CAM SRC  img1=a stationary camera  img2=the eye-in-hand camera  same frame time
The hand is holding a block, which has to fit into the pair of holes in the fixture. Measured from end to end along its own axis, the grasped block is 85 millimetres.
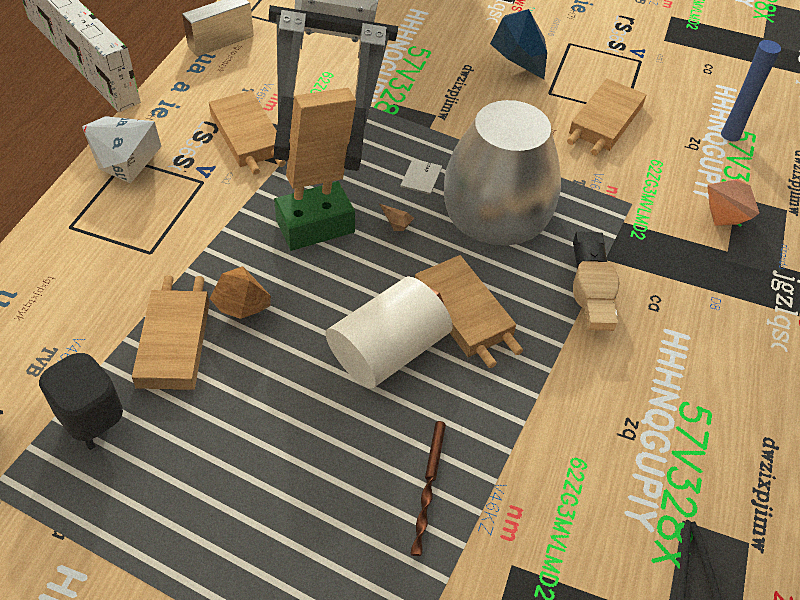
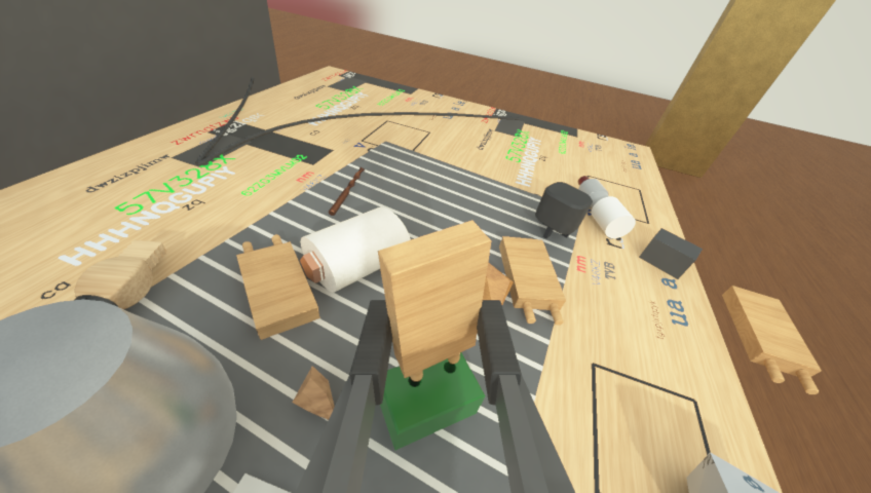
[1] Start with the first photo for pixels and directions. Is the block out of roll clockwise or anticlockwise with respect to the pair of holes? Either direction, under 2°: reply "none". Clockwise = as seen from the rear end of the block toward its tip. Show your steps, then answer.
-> Across its tip, its midline runs from [294, 198] to [330, 191]
Matched to the pair of holes, that would run from [293, 198] to [330, 191]
So it's rolled about 1° anticlockwise
Answer: none

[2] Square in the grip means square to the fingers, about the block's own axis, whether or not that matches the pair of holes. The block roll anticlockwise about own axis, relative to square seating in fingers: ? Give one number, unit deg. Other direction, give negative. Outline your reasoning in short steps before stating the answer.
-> Across its tip, its midline runs from [294, 198] to [330, 191]
Square in the fingers, that would run from [292, 192] to [331, 197]
So it's rolled about 26° anticlockwise
Answer: 26

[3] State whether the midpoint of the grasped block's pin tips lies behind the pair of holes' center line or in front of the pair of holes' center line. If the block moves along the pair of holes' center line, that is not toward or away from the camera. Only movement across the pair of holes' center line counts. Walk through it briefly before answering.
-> The first photo: tip at [312, 194], pair of holes at [312, 209]
The second photo: tip at [435, 366], pair of holes at [432, 373]
Let g be the gap along the axis, d the offset away from the first photo's camera, and s the offset to the right in the first photo
s ≈ 0.4 mm
In the first photo it looks 10.1 mm out along the axis: 0.69 g + 0.72 d = 10.1
In the second photo it looks 3.5 mm out along the axis: 0.47 g - 0.83 d - 0.31 s = 3.5
Solving: g = 12.1 mm, d = 2.5 mm
Answer: Behind

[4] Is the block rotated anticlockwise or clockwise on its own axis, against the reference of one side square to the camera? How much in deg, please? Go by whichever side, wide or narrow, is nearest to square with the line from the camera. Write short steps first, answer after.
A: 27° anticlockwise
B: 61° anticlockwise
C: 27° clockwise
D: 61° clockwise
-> Across its tip, its midline runs from [294, 198] to [330, 191]
Square to the camera, that would run from [293, 191] to [331, 197]
So it's rolled about 27° anticlockwise
Answer: A

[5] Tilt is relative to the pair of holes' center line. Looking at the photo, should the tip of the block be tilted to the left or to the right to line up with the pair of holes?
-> To the right.
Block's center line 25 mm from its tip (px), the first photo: [315, 168]
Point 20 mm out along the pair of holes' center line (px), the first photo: [311, 188]
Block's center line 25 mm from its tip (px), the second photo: [435, 340]
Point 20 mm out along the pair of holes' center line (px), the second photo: [437, 354]
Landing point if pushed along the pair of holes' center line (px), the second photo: [432, 377]
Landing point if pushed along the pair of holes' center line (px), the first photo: [312, 206]

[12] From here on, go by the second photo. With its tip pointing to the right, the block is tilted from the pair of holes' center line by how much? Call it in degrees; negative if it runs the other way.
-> 7

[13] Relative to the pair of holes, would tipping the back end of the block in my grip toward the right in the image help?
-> Yes
